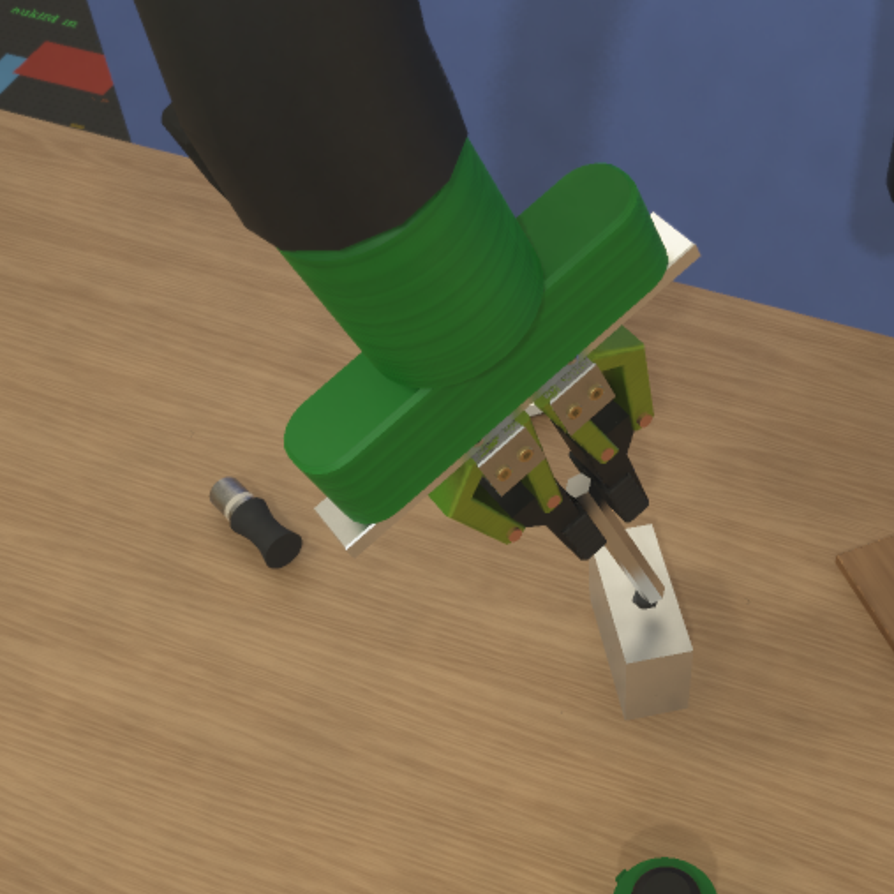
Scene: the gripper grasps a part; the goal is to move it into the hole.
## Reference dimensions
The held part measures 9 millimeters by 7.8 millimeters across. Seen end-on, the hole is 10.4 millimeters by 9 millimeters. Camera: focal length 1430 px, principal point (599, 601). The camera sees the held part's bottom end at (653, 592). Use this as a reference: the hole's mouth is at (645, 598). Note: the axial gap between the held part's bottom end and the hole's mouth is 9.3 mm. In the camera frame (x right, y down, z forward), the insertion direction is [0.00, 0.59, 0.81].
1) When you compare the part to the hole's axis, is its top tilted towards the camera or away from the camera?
Towards
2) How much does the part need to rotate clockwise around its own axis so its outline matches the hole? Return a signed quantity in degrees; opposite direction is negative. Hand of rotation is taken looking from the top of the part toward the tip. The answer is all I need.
3
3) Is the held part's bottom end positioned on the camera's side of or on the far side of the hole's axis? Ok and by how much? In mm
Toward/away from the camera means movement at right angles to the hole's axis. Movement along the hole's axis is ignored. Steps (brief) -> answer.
Tip at (653, 592), hole at (645, 598)
Gap along the axis ≈ 9.3 mm
Pushed straight in, it lands at (652, 607)
Its miss has a component of 9.0 px towards the camera
Scale that way ≈ 2.24 px/mm
Offset = 9.0 / 2.24 = 4.0 mm
=> Camera's side, 4.0 mm
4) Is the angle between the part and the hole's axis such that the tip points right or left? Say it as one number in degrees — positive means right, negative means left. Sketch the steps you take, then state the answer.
Tip at (653, 592)
50 mm back along its center line: (606, 525)
If it were straight, that would be at (657, 502)
The difference has a component of 50.3 px left
At about 3.06 px/mm, that's 50.3 / 3.06 = 16.4 mm
Its top leans asin(16.4 / 50) = 19° that way, so its tip points right
=> 19
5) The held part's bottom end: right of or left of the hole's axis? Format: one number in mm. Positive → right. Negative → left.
2.8
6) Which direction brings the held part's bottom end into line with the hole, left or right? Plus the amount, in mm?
Left, 2.8 mm
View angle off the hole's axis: 36°
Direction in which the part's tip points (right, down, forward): [0.34, 0.43, 0.84]
